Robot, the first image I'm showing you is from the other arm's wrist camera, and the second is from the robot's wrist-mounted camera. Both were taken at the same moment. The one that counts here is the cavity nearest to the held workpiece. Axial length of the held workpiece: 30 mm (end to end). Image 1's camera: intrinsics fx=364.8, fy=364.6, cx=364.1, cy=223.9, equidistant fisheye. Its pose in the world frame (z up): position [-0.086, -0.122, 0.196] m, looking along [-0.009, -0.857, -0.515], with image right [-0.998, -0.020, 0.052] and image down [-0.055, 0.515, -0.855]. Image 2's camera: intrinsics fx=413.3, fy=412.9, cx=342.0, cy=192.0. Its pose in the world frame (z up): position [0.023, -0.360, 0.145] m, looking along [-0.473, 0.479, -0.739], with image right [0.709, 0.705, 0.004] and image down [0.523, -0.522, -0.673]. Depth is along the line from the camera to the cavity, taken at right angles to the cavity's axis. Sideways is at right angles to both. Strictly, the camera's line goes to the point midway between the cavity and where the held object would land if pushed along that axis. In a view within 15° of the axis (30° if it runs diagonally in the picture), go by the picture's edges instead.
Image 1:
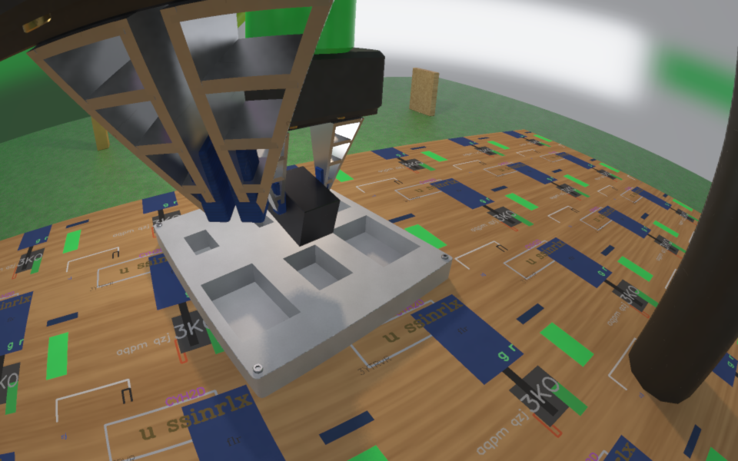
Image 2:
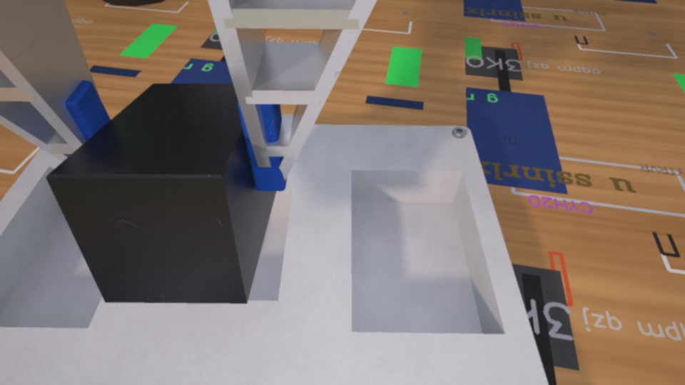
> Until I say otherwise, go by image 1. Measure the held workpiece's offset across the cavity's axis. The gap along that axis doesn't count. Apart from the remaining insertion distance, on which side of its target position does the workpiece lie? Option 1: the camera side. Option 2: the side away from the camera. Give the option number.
2
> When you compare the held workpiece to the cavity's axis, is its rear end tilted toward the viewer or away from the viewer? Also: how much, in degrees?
11° toward
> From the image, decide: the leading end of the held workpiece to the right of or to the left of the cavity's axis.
left
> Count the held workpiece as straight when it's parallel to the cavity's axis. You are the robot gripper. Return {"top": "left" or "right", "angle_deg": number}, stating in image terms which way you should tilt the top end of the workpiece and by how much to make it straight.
{"top": "left", "angle_deg": 8}
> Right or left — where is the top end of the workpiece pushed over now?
It is pushed over to the right.
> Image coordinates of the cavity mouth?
[317, 265]
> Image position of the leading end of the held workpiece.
[299, 221]
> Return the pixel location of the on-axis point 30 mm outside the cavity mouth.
[316, 230]
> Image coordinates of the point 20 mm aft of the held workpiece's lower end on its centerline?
[302, 199]
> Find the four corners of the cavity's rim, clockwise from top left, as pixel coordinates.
[282, 258], [315, 244], [353, 272], [319, 290]
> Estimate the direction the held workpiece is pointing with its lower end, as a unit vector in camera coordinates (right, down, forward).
[-0.22, 0.74, 0.64]
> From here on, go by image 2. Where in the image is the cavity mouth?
[240, 236]
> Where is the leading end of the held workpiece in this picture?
[207, 234]
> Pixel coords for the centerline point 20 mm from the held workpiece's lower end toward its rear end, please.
[190, 162]
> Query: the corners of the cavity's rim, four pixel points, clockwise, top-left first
[210, 185], [292, 186], [278, 300], [174, 299]
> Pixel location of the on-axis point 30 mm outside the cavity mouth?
[220, 170]
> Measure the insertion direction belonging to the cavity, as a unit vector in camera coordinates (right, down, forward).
[0.00, 0.67, 0.74]
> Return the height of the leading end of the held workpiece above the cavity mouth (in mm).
27.9
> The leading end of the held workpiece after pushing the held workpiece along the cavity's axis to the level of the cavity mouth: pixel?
[230, 291]
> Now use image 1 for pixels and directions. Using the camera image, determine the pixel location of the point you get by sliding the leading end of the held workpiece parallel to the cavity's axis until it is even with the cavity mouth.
[300, 253]
